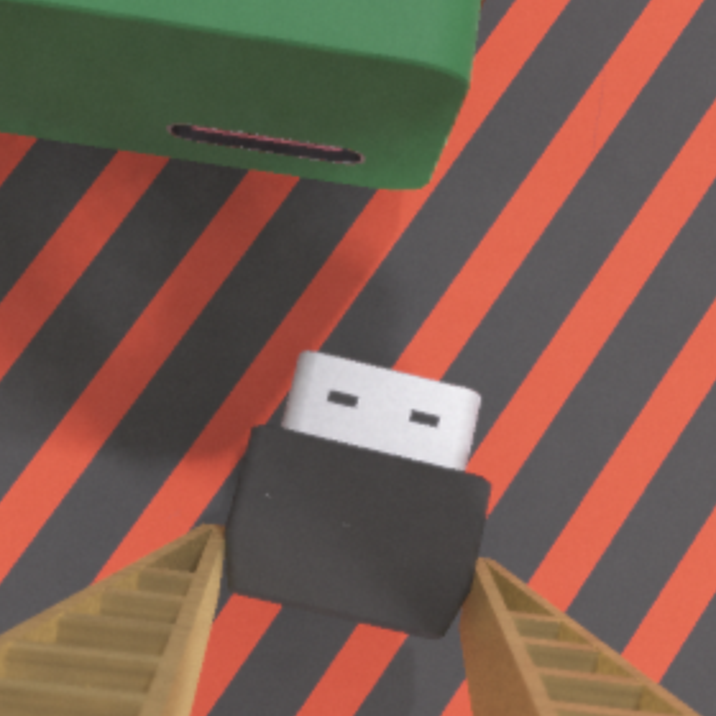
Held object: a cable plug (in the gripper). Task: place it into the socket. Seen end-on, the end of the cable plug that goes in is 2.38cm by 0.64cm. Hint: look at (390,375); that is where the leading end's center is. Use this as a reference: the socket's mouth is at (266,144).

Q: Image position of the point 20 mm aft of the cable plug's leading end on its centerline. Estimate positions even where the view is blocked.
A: (354,528)
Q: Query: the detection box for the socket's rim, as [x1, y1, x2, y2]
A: [170, 125, 360, 162]
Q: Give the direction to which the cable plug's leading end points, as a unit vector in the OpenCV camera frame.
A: [0.21, -0.93, 0.31]
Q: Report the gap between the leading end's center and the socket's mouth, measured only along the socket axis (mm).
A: 27
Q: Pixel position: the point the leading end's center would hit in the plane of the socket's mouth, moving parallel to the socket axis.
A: (417,169)
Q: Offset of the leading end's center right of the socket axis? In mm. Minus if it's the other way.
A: 20
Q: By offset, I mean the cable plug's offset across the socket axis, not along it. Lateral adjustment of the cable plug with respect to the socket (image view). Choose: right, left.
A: Left
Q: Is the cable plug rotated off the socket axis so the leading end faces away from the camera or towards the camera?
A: away
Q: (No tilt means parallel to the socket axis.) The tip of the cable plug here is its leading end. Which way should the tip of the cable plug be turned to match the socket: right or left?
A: Left
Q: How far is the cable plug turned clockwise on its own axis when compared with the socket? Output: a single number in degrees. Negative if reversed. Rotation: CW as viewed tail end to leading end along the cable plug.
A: 0
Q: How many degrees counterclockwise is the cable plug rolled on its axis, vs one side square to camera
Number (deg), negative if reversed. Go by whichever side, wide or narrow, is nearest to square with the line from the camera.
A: -2
